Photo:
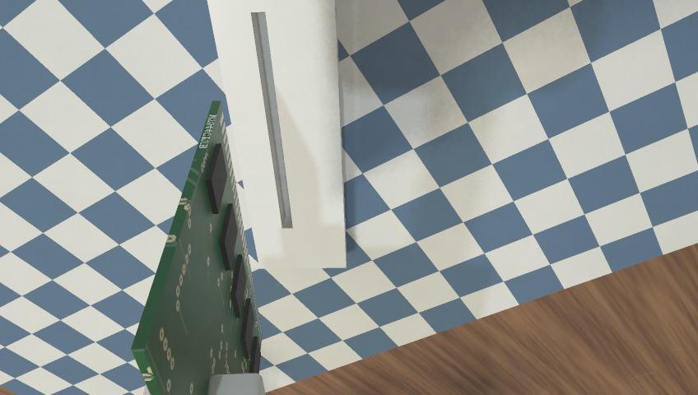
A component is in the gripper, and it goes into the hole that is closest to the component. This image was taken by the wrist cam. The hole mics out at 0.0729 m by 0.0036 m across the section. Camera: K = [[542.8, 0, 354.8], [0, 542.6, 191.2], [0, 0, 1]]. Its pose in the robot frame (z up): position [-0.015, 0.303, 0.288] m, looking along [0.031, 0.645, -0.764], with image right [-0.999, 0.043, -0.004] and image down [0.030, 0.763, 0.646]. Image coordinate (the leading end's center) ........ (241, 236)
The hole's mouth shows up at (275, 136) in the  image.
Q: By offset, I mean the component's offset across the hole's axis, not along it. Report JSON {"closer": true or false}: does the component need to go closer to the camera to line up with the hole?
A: {"closer": true}

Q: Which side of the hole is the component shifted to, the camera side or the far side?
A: The far side, 1 mm.

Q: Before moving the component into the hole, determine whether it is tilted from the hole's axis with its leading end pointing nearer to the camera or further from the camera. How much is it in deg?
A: 3° further

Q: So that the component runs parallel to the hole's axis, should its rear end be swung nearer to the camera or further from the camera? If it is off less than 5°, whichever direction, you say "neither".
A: neither

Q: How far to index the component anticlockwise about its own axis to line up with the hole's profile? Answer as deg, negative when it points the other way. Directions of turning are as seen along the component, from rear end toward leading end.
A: +1

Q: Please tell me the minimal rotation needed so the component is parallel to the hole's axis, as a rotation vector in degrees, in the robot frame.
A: [-2, 3, 0]

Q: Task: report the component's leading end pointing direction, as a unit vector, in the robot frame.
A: [0.05, 0.03, -1.00]

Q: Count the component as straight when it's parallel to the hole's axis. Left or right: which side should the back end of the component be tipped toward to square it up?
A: Left

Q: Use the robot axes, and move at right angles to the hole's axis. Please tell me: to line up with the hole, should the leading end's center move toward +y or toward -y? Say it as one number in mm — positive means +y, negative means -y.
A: -1

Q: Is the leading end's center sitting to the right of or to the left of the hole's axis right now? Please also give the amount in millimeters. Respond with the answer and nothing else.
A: 3 mm left

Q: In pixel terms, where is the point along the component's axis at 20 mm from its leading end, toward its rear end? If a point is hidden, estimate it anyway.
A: (230, 304)

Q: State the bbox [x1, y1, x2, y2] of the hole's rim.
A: [250, 12, 292, 228]

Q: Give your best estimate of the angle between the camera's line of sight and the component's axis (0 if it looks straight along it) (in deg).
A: 44

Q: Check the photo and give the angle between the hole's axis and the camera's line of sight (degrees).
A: 35

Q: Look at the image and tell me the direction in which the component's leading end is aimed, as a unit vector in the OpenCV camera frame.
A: [-0.05, -0.62, 0.78]

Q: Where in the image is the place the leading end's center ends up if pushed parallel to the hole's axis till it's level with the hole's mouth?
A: (264, 138)

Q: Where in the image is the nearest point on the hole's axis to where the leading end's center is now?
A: (254, 234)
